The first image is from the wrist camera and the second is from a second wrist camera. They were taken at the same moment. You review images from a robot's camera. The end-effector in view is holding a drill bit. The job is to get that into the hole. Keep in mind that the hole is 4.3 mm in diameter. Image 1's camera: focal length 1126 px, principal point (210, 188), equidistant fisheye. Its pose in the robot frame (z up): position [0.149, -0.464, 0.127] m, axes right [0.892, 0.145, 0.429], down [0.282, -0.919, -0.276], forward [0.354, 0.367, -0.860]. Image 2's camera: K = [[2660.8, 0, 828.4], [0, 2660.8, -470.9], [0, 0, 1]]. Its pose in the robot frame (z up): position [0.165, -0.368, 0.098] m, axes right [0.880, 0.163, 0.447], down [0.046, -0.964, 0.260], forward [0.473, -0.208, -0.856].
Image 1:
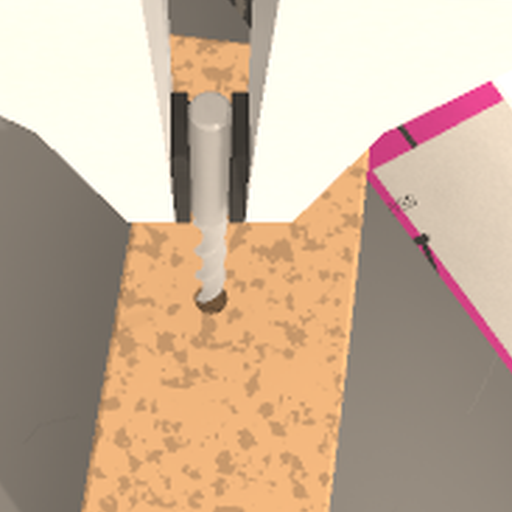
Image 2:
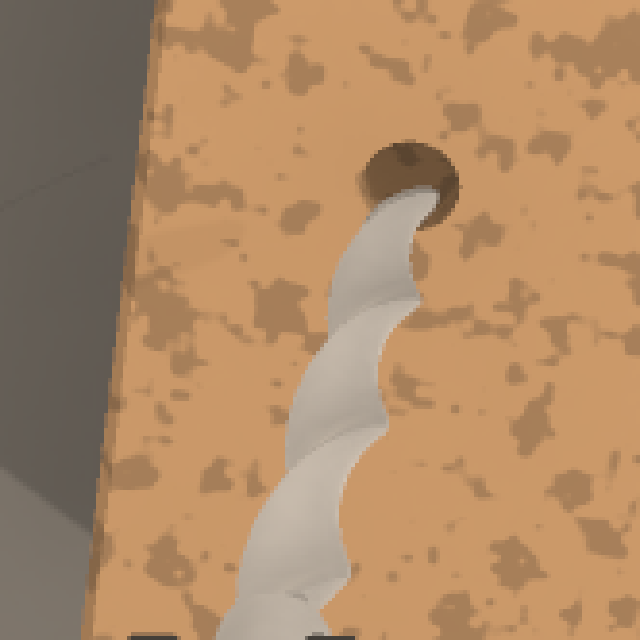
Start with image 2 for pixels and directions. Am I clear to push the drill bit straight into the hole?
Yes. It's lined up and straight, so guide it straight in.
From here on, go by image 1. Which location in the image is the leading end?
(210, 293)
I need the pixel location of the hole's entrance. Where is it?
(211, 298)
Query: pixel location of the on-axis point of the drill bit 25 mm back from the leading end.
(210, 226)
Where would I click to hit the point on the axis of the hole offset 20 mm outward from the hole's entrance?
(211, 249)
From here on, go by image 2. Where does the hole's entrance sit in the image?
(410, 186)
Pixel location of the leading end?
(400, 212)
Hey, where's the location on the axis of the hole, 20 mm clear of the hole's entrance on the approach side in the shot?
(338, 435)
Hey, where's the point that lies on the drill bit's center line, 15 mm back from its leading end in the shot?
(346, 396)
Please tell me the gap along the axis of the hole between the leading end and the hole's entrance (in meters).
0.0024
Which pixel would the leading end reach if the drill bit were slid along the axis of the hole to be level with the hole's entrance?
(407, 186)
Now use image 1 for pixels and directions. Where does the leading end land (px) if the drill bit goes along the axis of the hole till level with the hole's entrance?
(210, 298)
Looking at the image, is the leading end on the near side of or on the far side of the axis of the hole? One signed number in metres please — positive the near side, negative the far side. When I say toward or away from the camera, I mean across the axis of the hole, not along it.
0.0000
